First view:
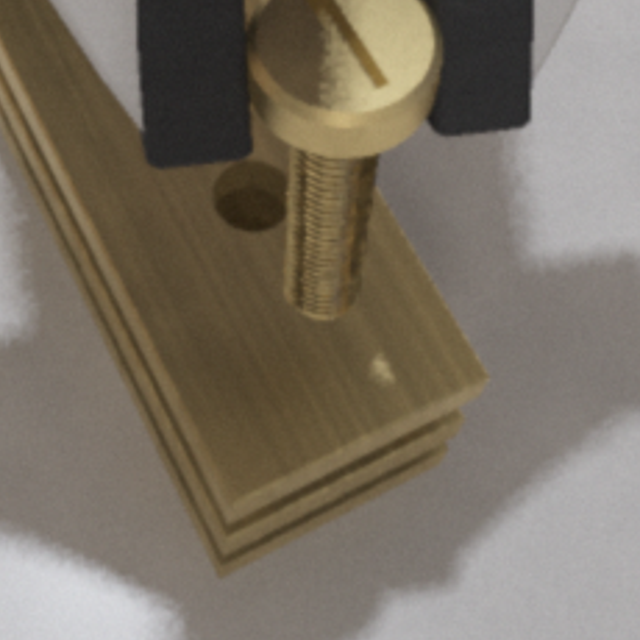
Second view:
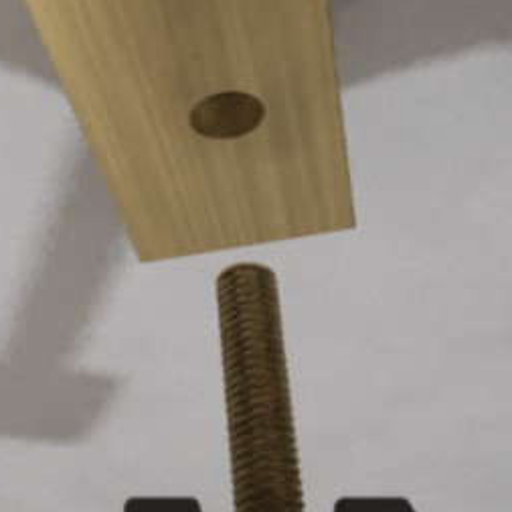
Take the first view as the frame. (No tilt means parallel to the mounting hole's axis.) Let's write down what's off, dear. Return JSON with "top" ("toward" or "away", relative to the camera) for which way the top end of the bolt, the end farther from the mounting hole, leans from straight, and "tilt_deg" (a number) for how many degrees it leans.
{"top": "away", "tilt_deg": 2}
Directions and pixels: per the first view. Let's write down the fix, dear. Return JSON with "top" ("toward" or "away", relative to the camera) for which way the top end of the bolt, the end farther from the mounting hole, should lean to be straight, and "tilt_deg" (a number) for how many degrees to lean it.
{"top": "toward", "tilt_deg": 2}
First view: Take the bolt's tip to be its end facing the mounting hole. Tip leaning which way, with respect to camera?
Toward the camera.
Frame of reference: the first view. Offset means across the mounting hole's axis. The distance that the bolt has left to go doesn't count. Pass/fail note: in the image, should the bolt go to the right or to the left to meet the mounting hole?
To the left
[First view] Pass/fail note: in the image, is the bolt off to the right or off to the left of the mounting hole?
Off to the right
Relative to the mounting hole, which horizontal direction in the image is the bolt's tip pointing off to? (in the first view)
Right
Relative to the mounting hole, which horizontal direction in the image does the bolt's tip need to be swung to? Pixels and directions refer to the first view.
Left
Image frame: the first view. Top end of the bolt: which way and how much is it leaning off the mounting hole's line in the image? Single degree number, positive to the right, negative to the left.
-3°
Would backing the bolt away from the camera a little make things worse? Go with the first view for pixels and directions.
No
